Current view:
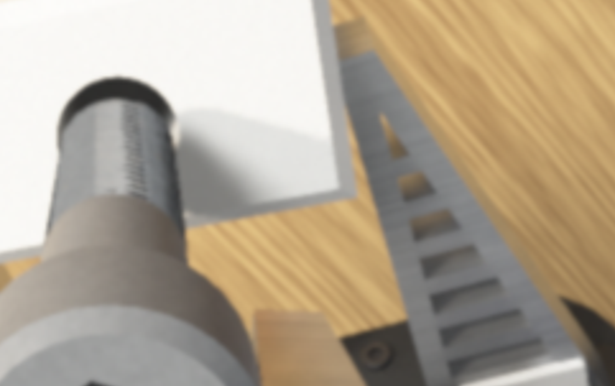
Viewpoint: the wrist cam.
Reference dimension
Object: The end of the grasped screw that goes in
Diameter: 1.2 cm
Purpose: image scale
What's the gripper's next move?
It's lined up and straight, so slide it straight in.
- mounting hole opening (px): (117, 137)
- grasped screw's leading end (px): (117, 155)
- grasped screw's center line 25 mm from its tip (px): (115, 234)
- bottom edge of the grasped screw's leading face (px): (115, 209)
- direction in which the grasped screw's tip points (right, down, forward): [0.06, -0.34, 0.94]
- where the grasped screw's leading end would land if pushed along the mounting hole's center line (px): (117, 137)
